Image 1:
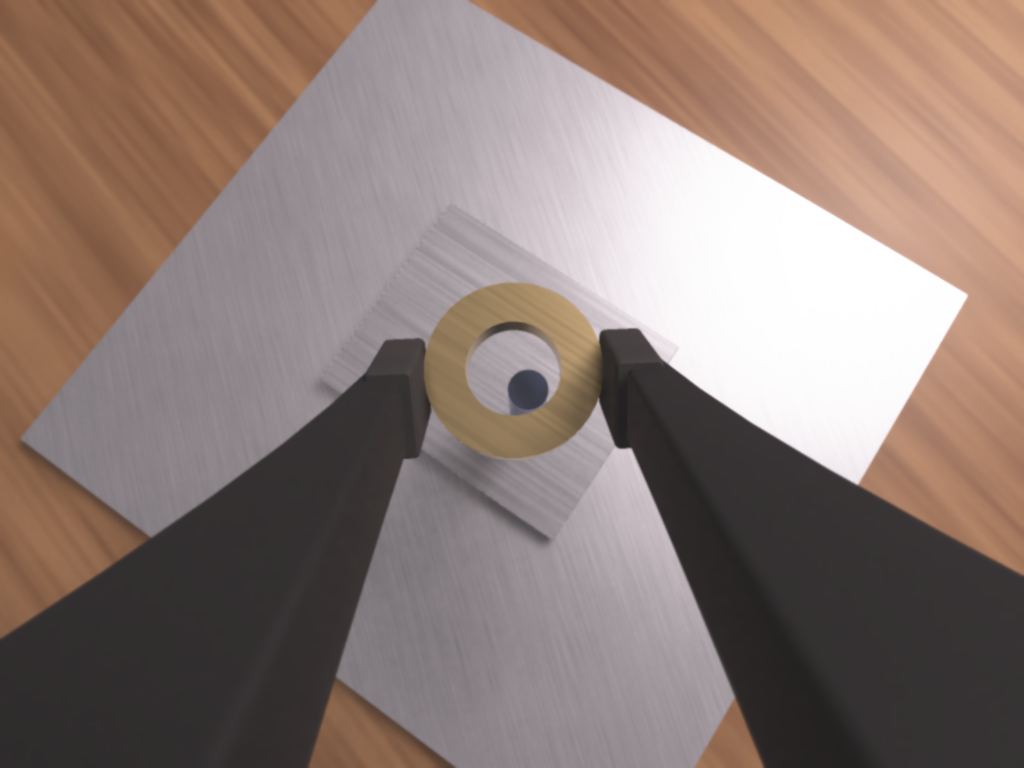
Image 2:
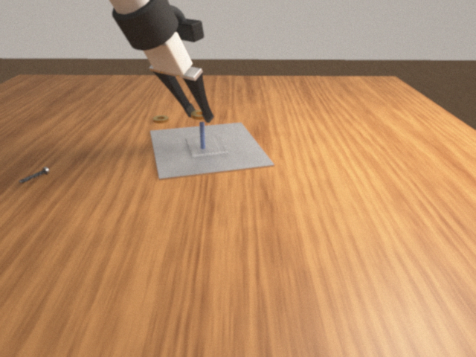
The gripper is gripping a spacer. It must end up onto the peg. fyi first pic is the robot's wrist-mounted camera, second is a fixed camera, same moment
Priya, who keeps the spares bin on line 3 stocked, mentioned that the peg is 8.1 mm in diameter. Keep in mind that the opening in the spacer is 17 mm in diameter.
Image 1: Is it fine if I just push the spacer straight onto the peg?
Yes. It's lined up and straight, so guide it straight on.
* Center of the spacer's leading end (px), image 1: [513, 374]
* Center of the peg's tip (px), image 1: [528, 389]
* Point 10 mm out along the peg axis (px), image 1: [528, 379]
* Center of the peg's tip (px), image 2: [201, 122]
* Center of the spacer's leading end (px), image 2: [200, 116]
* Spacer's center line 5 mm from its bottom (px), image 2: [200, 113]
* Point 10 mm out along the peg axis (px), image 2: [201, 116]
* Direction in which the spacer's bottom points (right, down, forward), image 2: [0.00, 0.87, 0.50]
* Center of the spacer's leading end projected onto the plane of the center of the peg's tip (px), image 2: [201, 121]
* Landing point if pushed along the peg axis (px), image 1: [514, 384]
